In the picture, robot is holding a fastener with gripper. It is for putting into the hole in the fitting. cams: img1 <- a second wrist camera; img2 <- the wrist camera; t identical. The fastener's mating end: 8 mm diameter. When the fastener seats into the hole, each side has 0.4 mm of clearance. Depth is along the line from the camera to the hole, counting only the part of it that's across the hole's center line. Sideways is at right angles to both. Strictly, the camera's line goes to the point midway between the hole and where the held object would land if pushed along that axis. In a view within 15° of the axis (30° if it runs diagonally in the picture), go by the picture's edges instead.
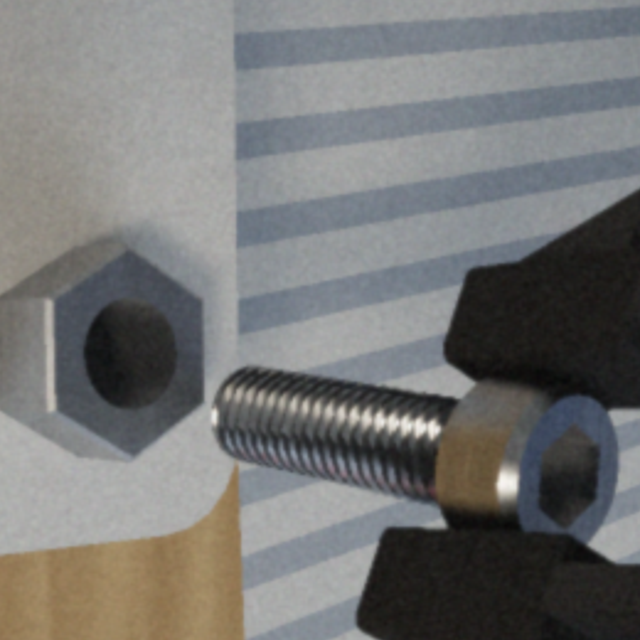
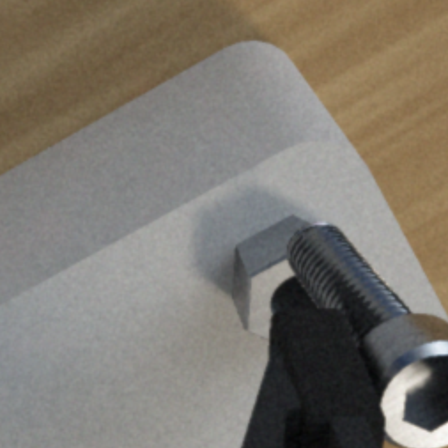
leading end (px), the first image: [246, 412]
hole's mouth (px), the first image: [131, 353]
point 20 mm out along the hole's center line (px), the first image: [300, 357]
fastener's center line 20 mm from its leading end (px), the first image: [429, 449]
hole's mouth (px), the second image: [303, 301]
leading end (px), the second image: [315, 248]
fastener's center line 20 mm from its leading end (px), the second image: [381, 333]
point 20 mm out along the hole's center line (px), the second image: [351, 400]
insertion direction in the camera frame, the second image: [-0.07, -0.41, 0.91]
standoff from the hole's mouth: 3.4 mm
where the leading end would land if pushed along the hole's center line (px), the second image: [308, 235]
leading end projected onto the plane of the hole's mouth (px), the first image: [220, 411]
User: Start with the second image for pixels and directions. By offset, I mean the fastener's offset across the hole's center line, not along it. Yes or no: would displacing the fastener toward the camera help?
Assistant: No
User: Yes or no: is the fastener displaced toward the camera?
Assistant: Yes
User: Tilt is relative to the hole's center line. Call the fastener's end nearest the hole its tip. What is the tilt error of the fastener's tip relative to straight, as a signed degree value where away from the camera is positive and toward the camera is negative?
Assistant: +2°
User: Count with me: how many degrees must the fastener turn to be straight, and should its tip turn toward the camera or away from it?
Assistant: 2 degrees, toward the camera.
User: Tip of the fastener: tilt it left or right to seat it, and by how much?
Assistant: Right by 5°
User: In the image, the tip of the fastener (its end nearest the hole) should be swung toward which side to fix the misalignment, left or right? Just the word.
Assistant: right
